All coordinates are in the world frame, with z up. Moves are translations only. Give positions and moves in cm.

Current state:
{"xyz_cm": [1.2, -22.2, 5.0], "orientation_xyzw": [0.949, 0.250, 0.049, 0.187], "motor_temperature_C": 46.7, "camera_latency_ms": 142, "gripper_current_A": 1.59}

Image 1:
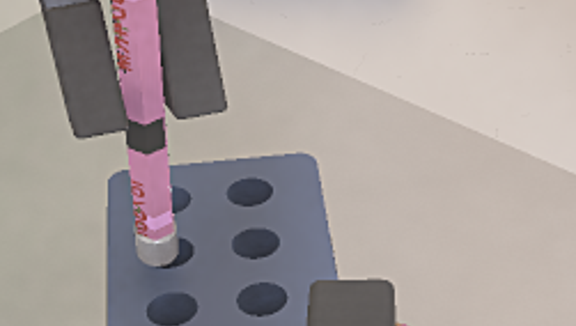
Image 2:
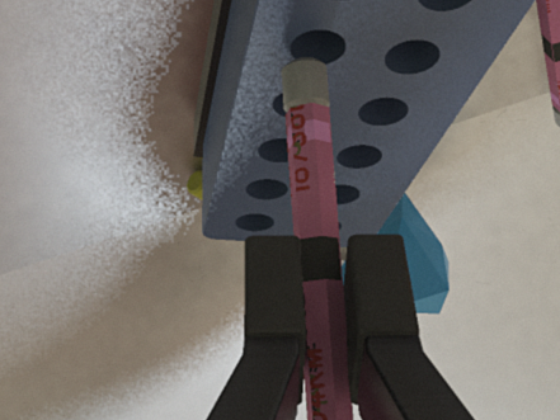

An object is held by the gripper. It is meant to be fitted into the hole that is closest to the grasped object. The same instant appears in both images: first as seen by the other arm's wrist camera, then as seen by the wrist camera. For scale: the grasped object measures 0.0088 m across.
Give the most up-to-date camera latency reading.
142 ms
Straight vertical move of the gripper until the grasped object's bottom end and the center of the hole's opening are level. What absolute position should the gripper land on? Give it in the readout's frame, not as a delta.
[1.2, -22.2, 4.8]
